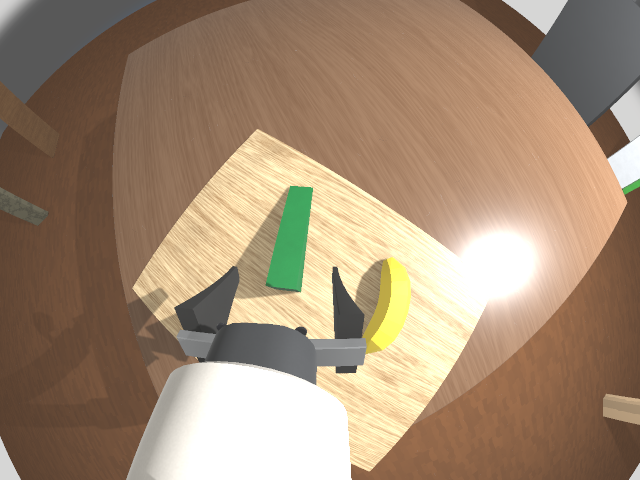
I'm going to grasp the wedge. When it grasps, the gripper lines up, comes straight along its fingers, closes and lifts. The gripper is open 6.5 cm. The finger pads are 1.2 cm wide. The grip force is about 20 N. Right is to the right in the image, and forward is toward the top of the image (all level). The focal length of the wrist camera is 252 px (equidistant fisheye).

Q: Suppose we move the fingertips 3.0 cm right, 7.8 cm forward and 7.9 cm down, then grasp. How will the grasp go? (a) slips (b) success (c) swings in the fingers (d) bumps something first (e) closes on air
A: d
